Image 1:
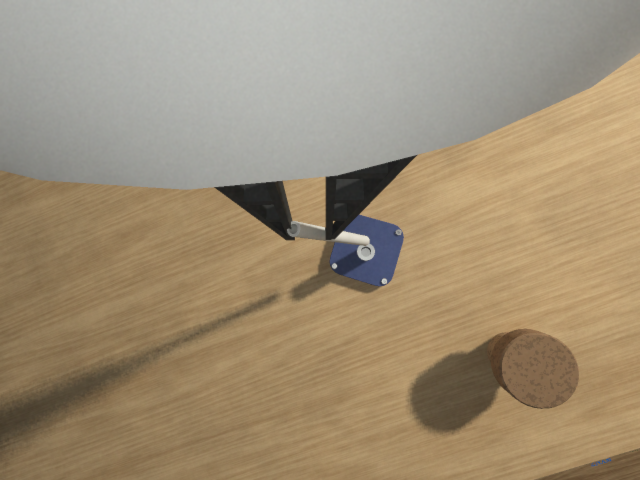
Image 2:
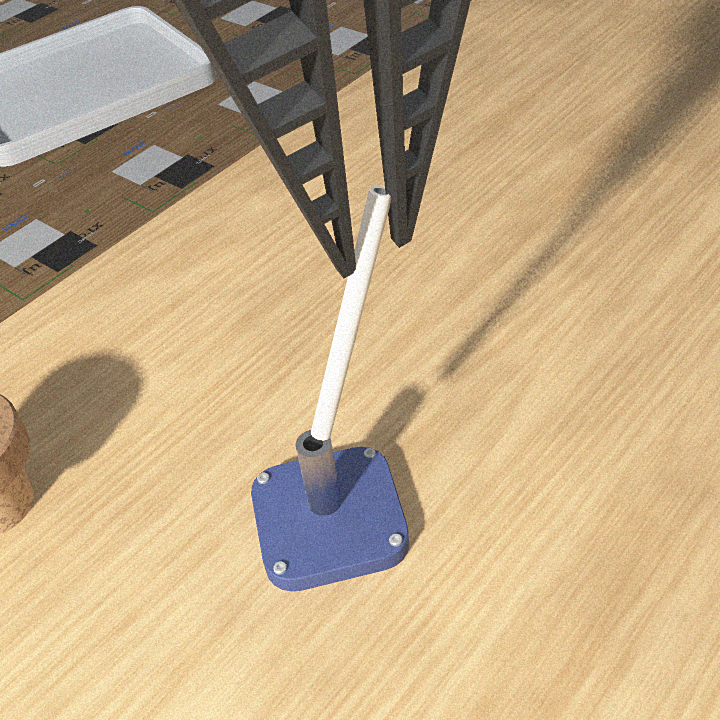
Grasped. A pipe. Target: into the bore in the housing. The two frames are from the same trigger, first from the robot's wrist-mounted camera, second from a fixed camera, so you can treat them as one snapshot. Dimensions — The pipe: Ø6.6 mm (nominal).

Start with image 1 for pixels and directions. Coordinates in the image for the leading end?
[364, 240]
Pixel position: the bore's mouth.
[366, 251]
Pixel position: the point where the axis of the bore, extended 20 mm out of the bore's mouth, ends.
[366, 250]
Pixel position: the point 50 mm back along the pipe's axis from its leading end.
[331, 235]
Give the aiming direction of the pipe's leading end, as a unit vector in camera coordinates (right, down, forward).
[0.47, 0.06, 0.88]
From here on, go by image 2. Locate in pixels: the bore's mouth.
[313, 443]
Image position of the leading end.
[320, 433]
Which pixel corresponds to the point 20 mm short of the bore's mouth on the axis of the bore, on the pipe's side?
[305, 402]
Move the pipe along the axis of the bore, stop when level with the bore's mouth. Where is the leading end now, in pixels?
[324, 454]
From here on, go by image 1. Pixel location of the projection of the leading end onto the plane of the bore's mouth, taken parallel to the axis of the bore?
[364, 242]
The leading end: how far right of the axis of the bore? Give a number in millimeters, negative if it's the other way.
-0.8
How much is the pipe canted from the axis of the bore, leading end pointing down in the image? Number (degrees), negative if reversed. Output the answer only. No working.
-1
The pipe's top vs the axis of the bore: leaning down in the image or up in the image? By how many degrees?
down, 1°
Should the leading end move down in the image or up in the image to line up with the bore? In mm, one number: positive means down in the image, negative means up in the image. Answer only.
6.6
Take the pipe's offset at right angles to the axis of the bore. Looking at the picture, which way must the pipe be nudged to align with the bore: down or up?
Down
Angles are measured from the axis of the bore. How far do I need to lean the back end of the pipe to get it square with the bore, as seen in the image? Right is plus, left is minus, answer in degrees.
21°
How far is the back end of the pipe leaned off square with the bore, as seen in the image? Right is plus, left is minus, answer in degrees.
-21°
